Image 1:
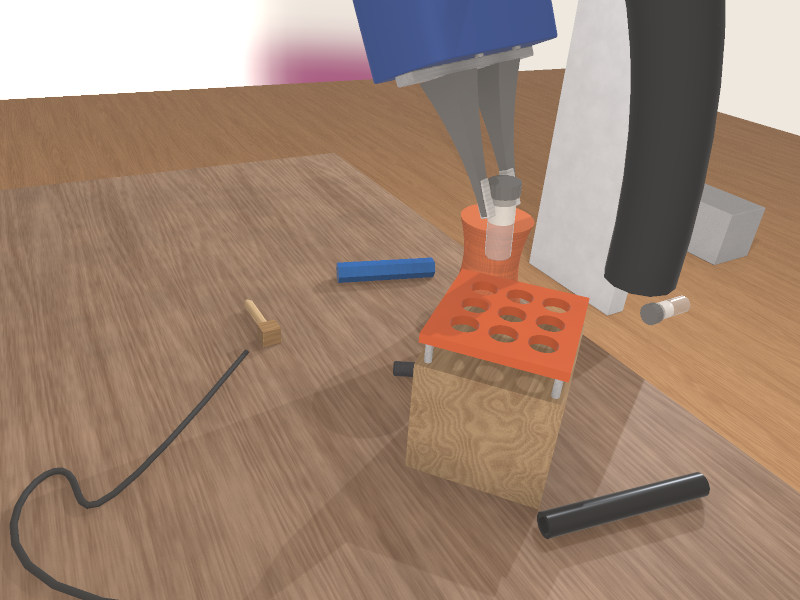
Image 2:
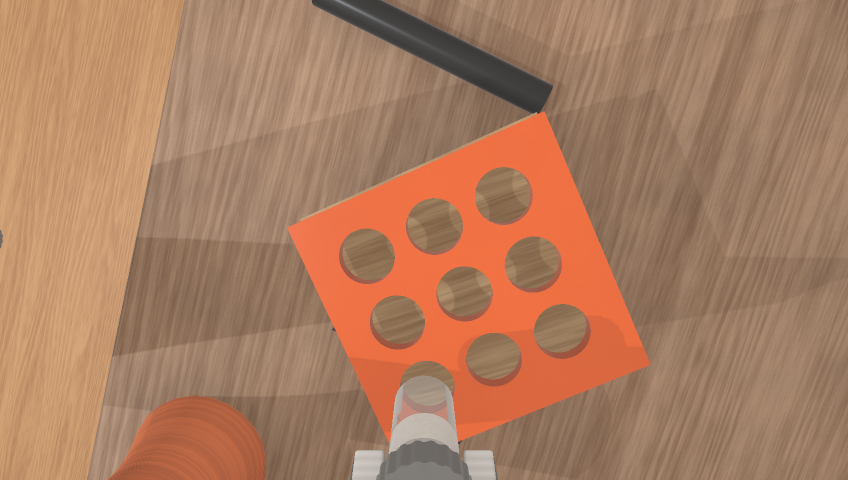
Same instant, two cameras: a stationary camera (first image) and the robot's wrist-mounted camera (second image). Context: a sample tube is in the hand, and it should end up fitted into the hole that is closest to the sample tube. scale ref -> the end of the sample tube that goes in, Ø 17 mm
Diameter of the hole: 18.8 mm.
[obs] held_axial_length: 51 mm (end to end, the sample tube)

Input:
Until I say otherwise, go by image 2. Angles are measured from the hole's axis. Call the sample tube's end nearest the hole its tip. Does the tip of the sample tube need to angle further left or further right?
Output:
Further right

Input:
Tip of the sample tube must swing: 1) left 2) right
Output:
2

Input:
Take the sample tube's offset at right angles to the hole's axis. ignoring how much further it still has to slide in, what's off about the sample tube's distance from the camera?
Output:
it's too close

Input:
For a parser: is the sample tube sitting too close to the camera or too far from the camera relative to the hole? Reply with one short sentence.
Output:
It is too close to the camera.
